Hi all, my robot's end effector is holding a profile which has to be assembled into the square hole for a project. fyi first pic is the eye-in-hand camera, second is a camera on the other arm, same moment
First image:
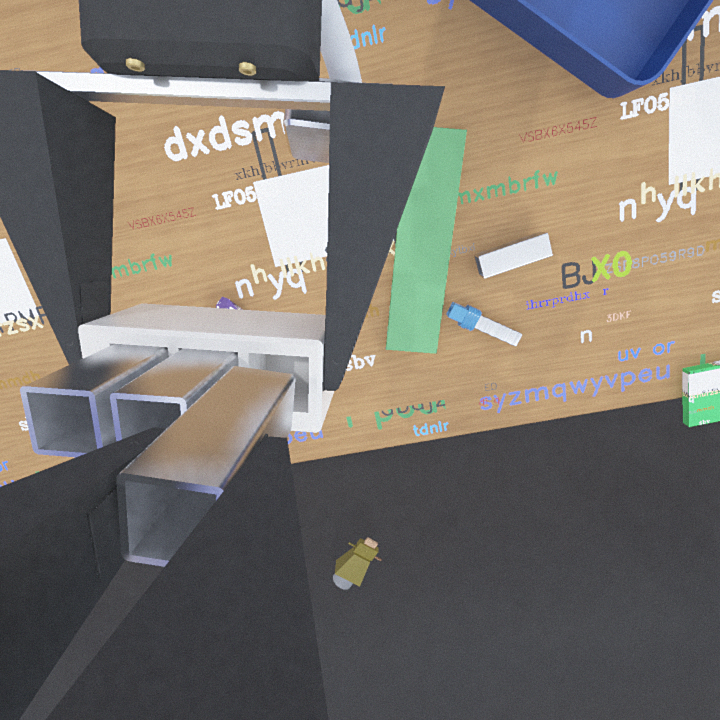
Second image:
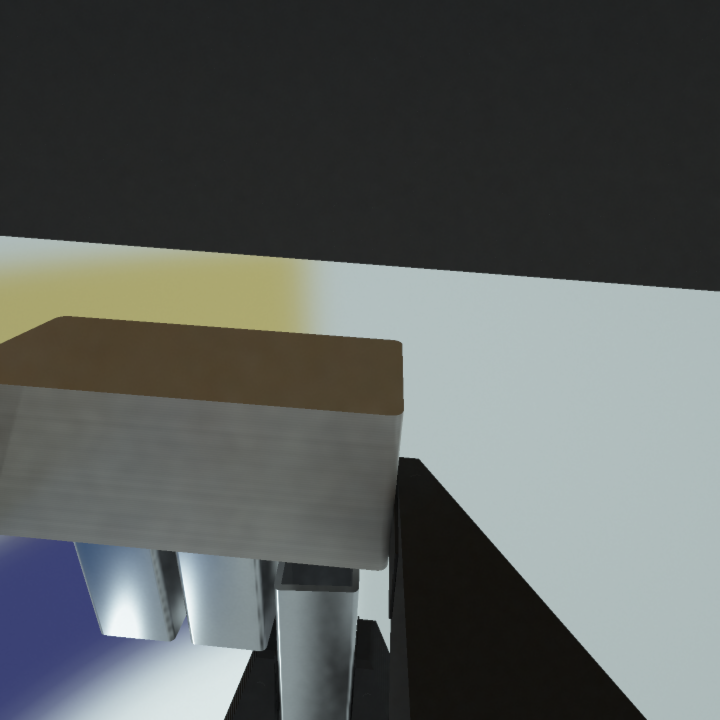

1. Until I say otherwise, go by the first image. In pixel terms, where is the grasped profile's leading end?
[261, 399]

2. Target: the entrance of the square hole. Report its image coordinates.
[279, 383]

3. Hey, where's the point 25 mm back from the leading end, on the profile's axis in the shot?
[233, 439]

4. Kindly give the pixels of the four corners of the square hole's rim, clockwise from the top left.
[248, 352], [309, 356], [308, 412], [250, 408]

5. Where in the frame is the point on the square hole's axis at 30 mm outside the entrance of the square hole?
[251, 423]

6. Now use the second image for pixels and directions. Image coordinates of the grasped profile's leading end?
[319, 555]

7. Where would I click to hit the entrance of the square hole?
[327, 514]

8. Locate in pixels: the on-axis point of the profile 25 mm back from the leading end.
[318, 620]

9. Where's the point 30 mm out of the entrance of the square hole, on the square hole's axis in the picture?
[326, 599]

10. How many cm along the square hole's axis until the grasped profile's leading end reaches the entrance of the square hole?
1.41 cm

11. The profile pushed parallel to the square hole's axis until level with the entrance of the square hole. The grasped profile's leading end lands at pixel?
[320, 513]

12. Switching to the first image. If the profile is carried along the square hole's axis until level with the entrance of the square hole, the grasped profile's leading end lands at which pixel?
[273, 383]

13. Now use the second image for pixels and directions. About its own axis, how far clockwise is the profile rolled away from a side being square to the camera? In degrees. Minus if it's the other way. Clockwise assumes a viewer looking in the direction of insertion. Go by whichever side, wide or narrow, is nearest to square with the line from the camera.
-4

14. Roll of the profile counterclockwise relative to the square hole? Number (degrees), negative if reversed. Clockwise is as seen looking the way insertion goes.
-4

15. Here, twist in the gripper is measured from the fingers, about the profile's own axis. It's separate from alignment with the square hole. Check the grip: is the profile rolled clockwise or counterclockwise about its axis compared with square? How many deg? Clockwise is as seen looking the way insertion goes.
4 degrees clockwise

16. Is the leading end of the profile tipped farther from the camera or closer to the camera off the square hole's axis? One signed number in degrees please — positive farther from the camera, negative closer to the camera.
0

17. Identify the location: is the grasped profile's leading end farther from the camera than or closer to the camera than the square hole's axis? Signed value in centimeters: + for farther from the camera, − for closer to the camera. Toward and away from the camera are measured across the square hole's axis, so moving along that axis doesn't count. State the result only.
0.04

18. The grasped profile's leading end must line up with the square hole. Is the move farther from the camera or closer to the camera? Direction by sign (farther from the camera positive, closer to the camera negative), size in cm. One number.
-0.04
